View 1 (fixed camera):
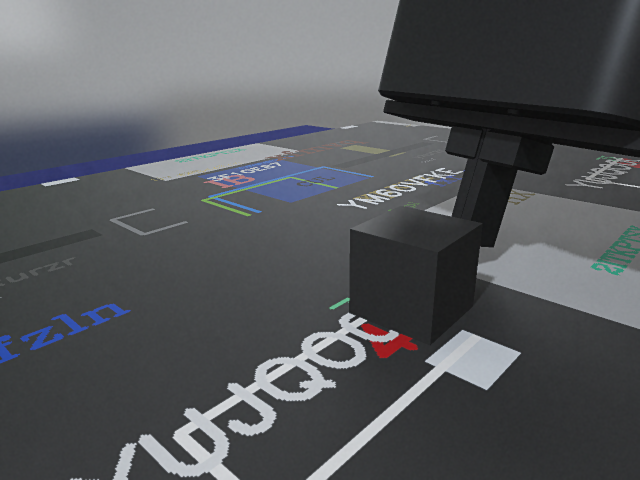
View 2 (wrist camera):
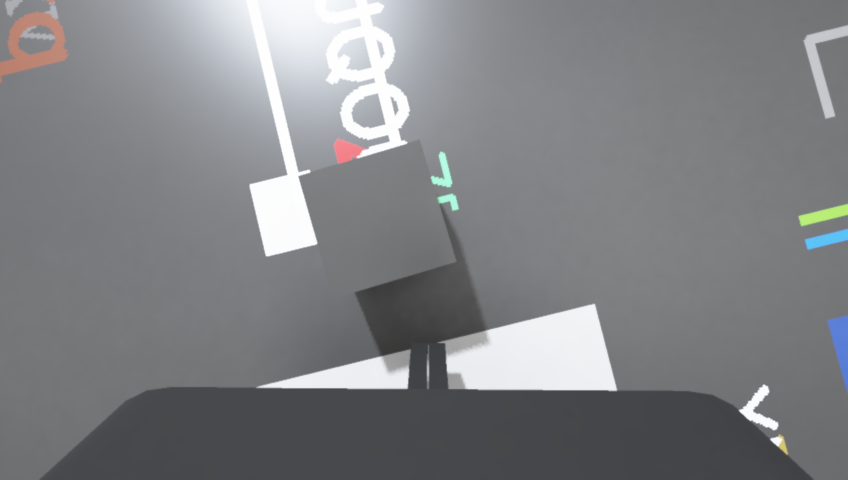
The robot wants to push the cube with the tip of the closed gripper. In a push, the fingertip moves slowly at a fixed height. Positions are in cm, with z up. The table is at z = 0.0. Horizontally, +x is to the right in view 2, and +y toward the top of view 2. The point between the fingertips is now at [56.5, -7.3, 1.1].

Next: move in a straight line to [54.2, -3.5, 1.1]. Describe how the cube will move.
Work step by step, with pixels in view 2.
The push goes from [428, 374] to [346, 237].
In view 2, it goes mostly up.
The center of mass is at [382, 223].
The push's line passes left of the center of mass.
Pushing up, left of the center of mass, turns it clockwise.
Answer: It slides, and turns clockwise by about 40° (seen from above).
